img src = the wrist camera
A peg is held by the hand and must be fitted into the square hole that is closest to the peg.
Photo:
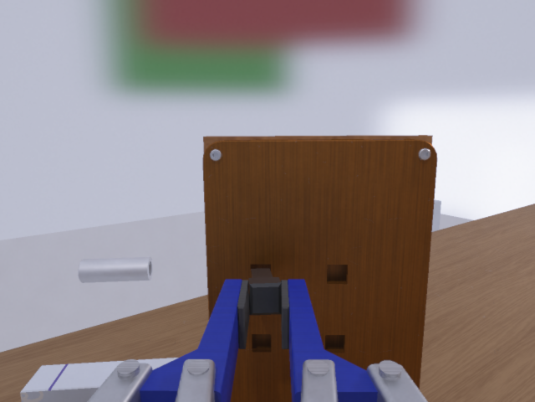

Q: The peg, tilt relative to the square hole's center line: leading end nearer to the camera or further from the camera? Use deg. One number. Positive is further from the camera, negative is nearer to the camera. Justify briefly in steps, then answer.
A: Leading end at (260, 277)
20 mm back along its center line: (263, 291)
If it were straight, that would be at (257, 300)
The difference has a component of 8.6 px nearer to the camera
At about 2.69 px/mm, that's 8.6 / 2.69 = 3.2 mm
Its back end leans asin(3.2 / 20) = 9° that way, so its leading end points further from the camera
Final answer: 9
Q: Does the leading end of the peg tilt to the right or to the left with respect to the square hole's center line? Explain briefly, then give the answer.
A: Leading end at (260, 277)
20 mm back along its center line: (263, 291)
If it were straight, that would be at (257, 300)
The difference has a component of 5.1 px to the right
At about 2.88 px/mm, that's 5.1 / 2.88 = 1.8 mm
Its back end leans asin(1.8 / 20) = 5° that way, so its leading end points to the left
Final answer: Left
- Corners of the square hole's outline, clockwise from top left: (250, 264), (270, 264), (271, 283), (250, 283)
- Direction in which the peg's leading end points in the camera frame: [-0.08, -0.04, 1.00]
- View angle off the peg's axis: 14°
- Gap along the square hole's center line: 4.1 mm
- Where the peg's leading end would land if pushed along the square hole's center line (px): (260, 273)
